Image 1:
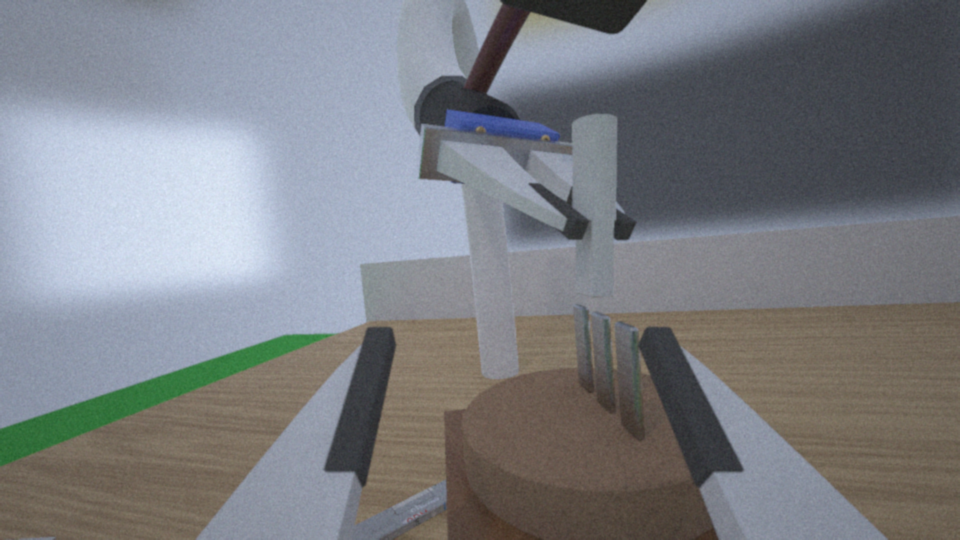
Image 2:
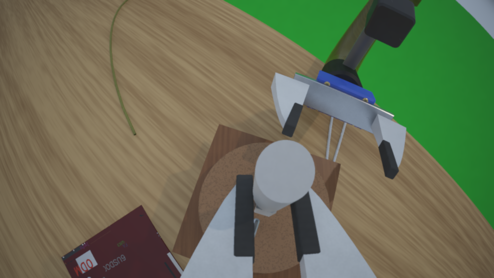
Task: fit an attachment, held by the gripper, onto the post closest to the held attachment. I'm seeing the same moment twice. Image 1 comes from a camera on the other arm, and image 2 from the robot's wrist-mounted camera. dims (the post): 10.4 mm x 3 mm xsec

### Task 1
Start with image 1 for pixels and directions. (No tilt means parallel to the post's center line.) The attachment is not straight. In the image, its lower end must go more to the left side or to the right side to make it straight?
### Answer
right
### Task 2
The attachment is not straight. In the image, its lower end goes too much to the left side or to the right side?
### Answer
left
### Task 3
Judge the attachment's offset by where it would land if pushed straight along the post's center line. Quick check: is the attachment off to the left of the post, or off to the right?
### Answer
It's off to the left.
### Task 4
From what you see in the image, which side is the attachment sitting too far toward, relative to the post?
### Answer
The left
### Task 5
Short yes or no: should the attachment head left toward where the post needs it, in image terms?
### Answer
No
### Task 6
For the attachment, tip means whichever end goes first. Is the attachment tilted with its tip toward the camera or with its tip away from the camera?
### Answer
It's tilted 2° with its tip toward the camera.
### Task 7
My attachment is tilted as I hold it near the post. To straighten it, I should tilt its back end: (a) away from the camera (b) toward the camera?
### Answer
b
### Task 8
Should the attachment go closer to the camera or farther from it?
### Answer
Closer
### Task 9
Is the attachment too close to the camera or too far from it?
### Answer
Too far
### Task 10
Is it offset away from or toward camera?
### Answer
Away
